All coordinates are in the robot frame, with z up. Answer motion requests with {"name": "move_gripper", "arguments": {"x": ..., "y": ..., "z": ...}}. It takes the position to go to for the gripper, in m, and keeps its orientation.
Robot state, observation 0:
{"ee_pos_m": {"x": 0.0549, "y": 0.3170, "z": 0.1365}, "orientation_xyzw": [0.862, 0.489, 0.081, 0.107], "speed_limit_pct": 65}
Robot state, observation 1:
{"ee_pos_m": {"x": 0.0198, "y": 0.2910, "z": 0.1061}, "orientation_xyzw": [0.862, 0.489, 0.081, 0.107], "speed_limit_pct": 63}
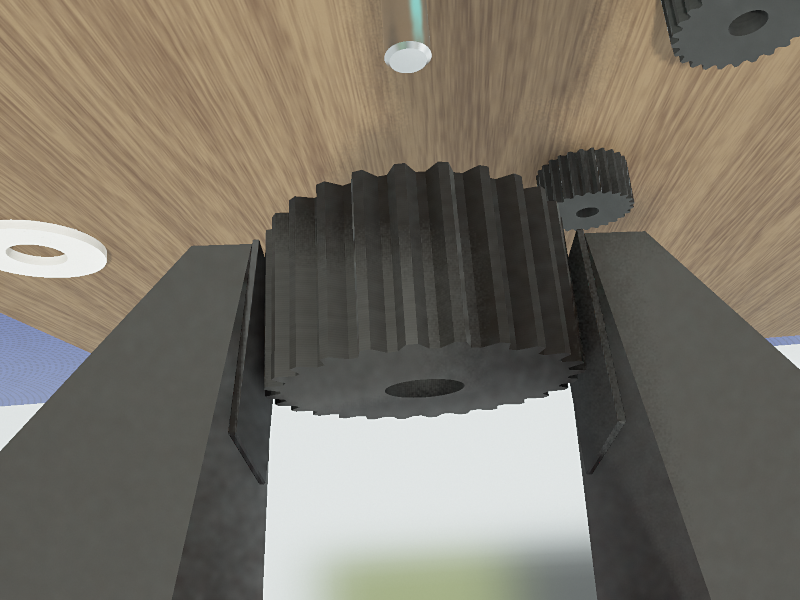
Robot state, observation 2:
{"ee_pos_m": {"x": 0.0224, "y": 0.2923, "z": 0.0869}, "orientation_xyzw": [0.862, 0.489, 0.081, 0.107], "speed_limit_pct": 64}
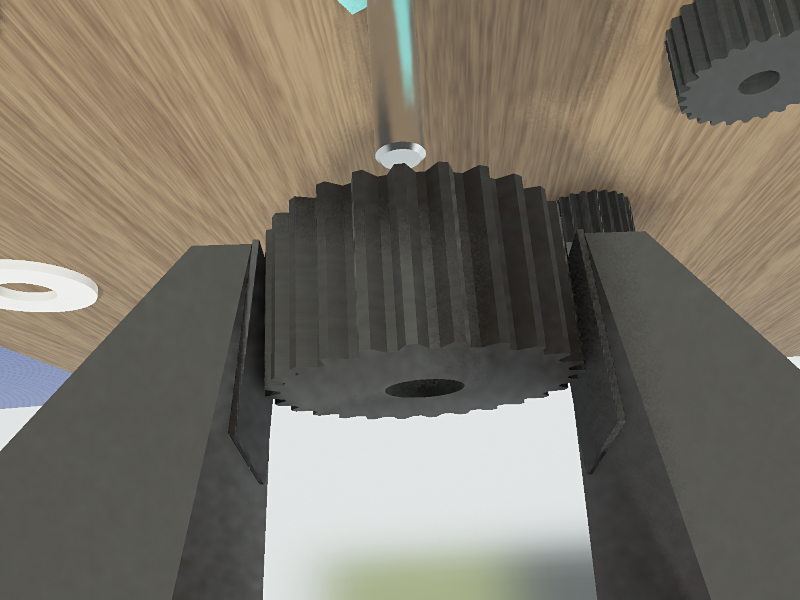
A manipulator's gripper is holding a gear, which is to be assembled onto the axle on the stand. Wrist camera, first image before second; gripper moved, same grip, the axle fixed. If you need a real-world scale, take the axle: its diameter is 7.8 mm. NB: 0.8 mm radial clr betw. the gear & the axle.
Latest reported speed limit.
64%

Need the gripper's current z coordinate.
0.0869

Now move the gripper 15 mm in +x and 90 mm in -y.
{"name": "move_gripper", "arguments": {"x": 0.0374, "y": 0.2023, "z": 0.0869}}
